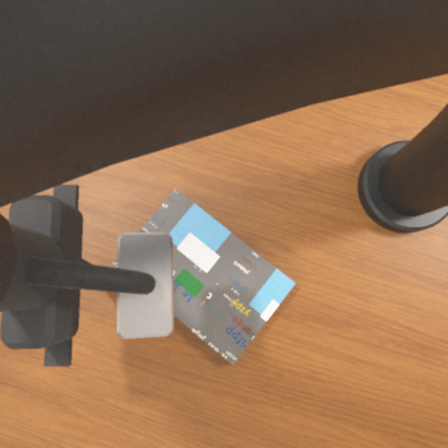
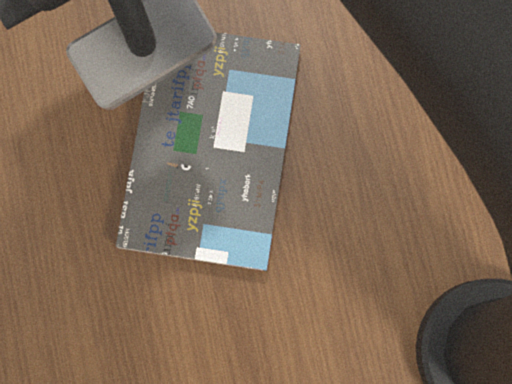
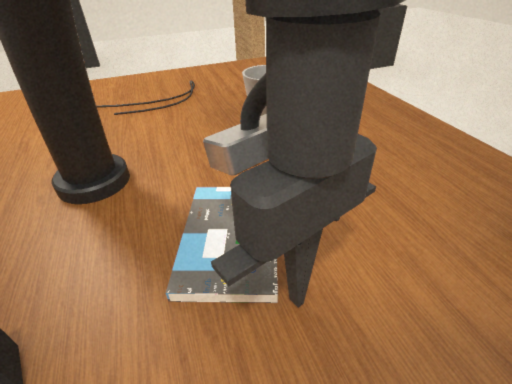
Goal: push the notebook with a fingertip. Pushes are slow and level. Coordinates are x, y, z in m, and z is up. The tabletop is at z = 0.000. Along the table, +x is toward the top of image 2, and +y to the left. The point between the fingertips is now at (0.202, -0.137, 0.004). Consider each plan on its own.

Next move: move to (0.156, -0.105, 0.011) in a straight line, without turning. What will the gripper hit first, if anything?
Nothing

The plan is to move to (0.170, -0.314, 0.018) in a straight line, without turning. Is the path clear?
No.

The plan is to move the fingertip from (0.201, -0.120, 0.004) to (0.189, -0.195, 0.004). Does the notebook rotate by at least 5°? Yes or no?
Yes

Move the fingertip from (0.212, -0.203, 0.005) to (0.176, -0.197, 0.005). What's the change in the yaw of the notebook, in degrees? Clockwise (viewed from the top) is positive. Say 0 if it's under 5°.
0

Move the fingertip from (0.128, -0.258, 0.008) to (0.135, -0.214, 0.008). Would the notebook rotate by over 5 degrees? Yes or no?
Yes

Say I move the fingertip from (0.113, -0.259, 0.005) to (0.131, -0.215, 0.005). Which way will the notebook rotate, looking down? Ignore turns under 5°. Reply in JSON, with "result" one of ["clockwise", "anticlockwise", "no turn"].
{"result": "anticlockwise"}
